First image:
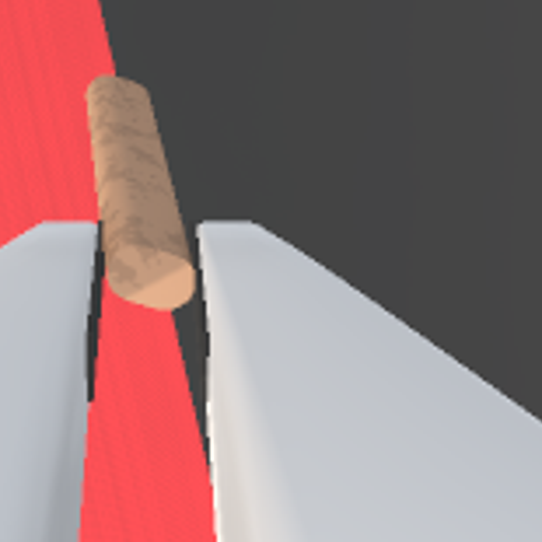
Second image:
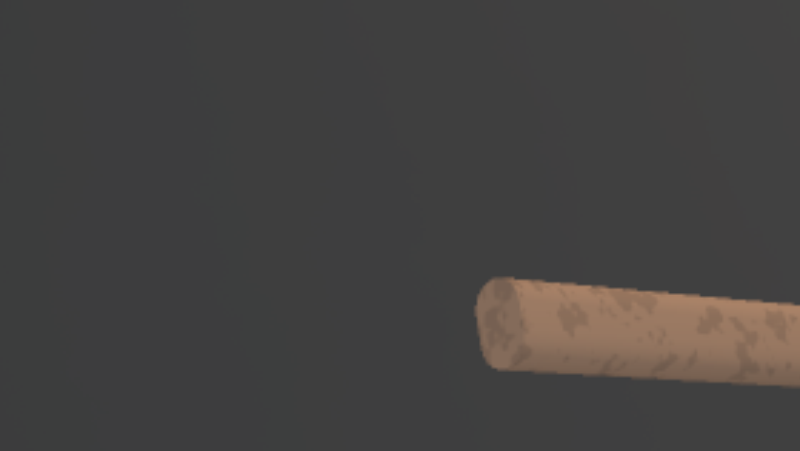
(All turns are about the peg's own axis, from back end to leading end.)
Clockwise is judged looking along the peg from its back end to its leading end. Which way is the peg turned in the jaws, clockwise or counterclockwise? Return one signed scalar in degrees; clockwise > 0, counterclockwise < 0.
20
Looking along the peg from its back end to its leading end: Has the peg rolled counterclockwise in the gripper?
no
